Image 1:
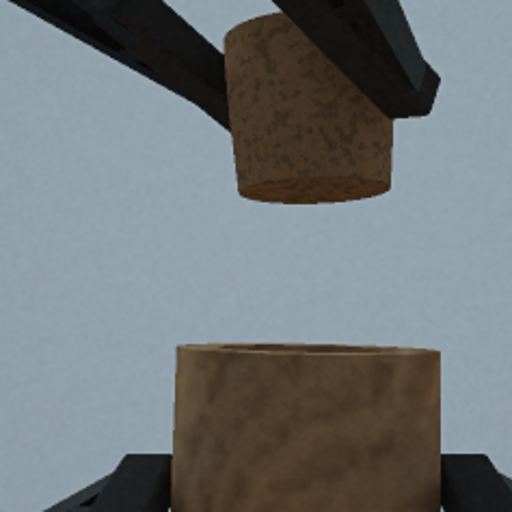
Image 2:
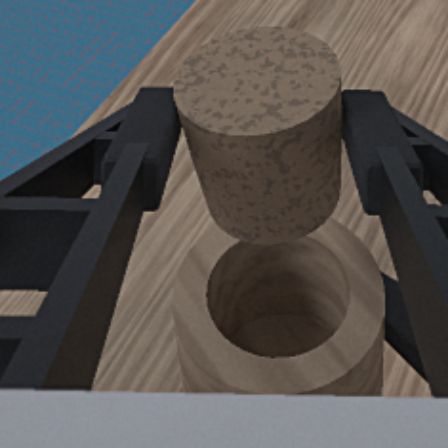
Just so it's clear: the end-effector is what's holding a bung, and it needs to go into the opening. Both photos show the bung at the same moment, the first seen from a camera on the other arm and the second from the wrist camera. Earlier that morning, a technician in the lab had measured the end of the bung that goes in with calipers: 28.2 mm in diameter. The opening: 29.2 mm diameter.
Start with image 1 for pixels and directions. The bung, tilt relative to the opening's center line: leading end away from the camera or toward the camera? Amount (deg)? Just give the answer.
2.9 deg toward

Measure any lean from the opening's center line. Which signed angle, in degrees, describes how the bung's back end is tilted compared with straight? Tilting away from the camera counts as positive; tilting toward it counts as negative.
+2.9°

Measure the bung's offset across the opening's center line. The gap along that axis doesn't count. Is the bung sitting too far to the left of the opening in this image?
No

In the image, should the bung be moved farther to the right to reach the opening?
No

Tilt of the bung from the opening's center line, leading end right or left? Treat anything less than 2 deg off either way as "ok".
right

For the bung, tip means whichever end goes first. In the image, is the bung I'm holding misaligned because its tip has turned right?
Yes
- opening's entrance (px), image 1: [308, 348]
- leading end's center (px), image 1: [314, 191]
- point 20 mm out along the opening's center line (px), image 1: [310, 227]
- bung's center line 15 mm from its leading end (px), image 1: [311, 106]
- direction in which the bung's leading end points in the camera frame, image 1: [0.03, 0.98, -0.19]
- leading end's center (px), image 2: [273, 188]
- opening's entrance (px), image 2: [277, 289]
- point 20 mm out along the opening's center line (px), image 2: [274, 216]
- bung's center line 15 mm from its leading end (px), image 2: [264, 127]
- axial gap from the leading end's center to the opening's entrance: 26.3 mm
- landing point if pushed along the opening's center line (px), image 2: [278, 285]
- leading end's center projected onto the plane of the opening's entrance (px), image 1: [311, 348]

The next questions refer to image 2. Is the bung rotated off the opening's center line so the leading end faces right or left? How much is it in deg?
4.2 deg right

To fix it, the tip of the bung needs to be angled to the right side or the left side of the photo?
It needs to be angled to the left side.
